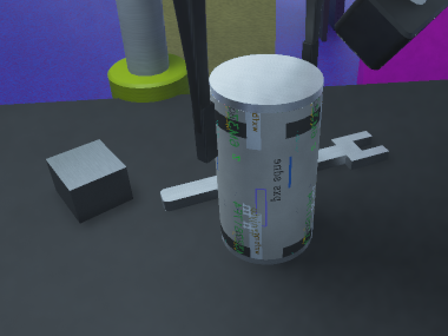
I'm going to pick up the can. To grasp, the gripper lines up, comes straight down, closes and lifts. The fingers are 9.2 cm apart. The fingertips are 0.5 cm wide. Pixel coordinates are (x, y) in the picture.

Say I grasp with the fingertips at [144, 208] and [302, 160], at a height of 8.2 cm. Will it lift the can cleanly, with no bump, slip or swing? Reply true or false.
false
